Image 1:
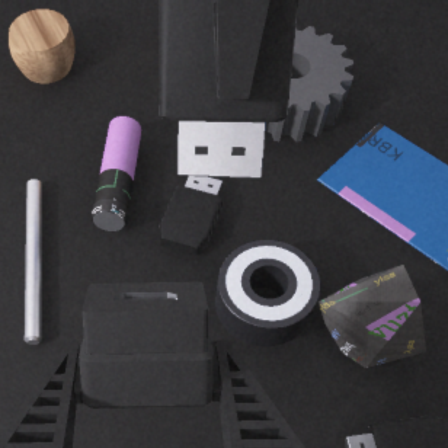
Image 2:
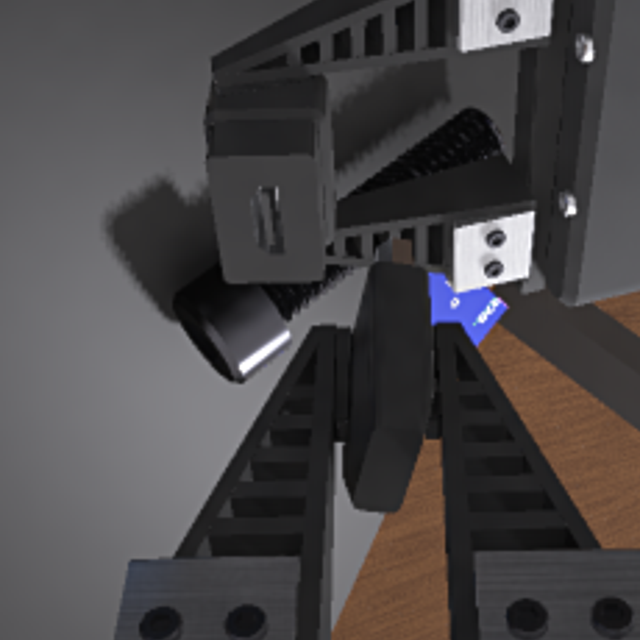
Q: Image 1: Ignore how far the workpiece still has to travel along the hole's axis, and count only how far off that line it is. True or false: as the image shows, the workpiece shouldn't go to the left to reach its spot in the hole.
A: False
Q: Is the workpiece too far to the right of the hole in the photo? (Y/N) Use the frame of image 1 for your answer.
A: Y
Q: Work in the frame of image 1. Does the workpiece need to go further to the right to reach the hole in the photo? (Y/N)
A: N
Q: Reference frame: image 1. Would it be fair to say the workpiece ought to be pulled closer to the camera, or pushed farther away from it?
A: pushed
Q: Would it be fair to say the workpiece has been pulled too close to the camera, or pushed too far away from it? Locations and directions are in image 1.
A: pulled
